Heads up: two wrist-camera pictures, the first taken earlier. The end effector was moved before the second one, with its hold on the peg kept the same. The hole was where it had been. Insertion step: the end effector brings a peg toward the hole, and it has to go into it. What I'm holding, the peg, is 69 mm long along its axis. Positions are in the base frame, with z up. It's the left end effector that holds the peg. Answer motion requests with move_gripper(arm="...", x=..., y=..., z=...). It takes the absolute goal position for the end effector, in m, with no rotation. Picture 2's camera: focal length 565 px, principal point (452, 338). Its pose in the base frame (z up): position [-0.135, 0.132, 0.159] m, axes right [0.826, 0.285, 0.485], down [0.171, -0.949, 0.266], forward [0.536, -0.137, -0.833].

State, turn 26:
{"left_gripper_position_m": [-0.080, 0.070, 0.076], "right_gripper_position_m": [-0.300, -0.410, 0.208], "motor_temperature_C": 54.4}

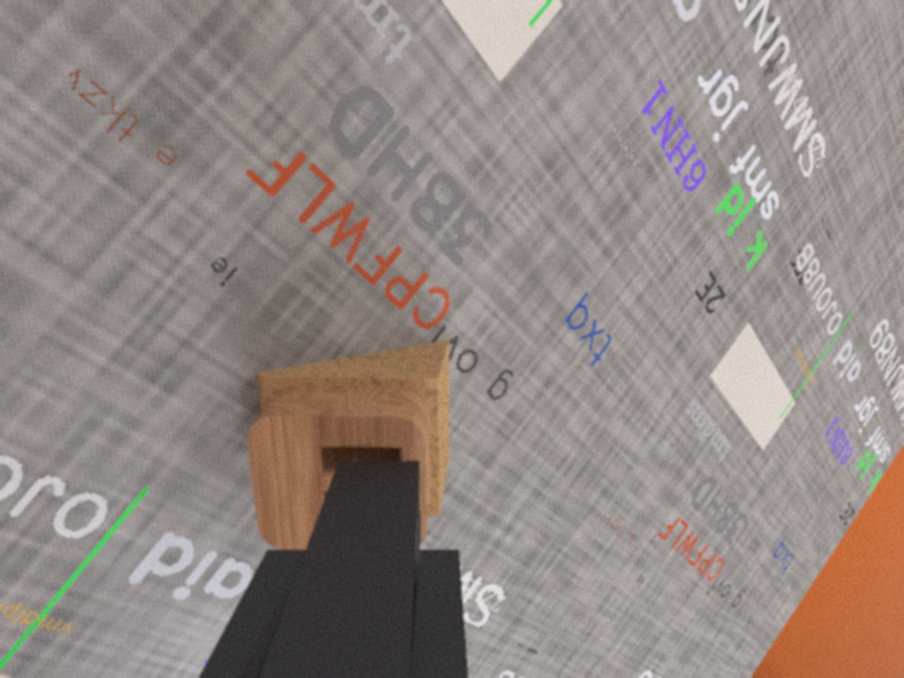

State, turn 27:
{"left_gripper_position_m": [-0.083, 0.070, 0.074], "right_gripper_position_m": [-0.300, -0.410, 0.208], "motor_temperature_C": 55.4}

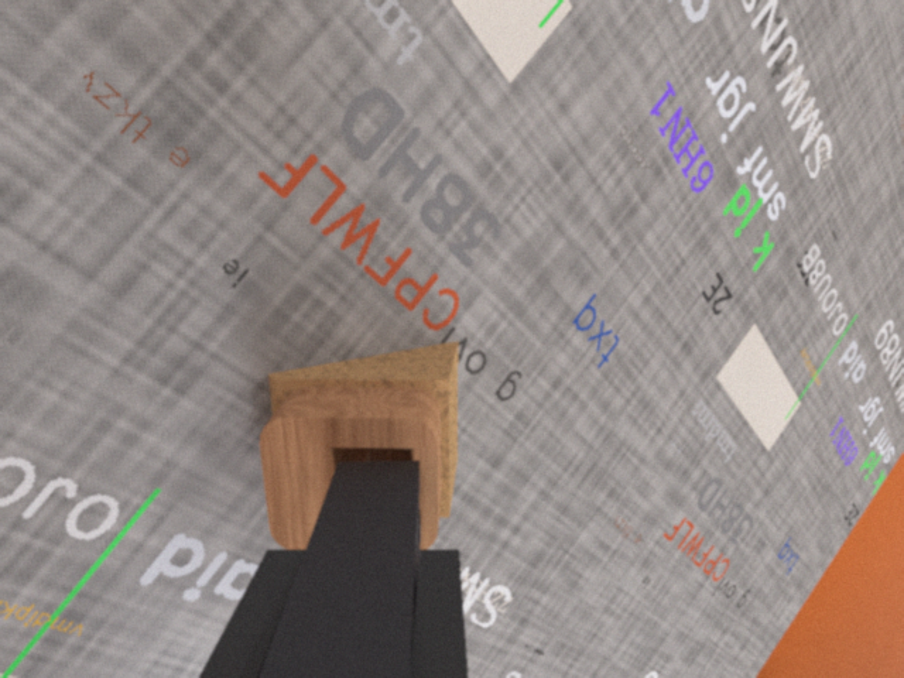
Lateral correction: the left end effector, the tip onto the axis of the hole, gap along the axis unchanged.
move_gripper(arm="left", x=-0.085, y=0.069, z=0.073)

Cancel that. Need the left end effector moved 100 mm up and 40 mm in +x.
move_gripper(arm="left", x=-0.043, y=0.070, z=0.174)
